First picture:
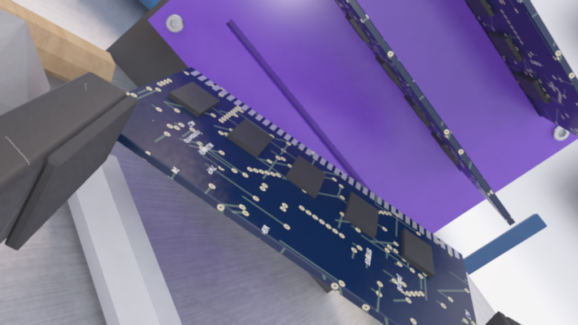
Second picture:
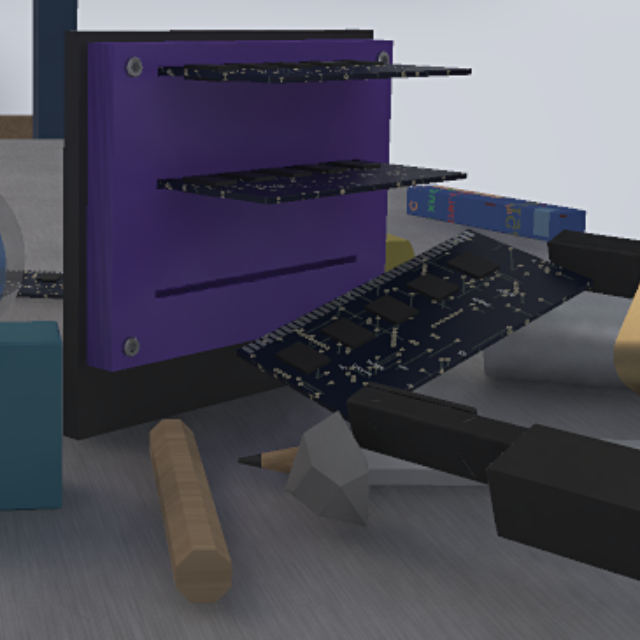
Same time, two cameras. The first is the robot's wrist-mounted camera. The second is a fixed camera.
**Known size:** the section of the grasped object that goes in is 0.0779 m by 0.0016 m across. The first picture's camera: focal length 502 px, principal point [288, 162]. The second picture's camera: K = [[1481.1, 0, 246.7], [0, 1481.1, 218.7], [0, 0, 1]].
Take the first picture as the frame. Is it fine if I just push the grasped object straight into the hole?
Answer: No. Tilt the grasped object's back end 12° right and 3° to the far side, pivoting on its leading end. Turn it 19° clockwise, as seen from its back end. Move the grasped object 1.3 mm left and 0.7 mm to the far side. Then push it straight in.
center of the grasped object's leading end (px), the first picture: [325, 163]
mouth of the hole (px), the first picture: [314, 127]
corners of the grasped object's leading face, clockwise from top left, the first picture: [197, 70], [456, 249], [452, 254], [194, 76]
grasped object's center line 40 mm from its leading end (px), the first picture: [290, 244]
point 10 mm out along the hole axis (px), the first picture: [316, 137]
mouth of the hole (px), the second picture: [263, 275]
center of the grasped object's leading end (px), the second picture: [358, 288]
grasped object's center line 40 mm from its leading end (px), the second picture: [471, 344]
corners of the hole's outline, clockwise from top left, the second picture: [159, 290], [353, 255], [353, 262], [159, 298]
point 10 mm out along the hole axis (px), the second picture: [291, 281]
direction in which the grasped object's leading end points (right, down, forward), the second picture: [-0.60, -0.29, 0.74]
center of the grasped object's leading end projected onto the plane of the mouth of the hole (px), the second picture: [263, 270]
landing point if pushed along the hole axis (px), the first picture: [318, 124]
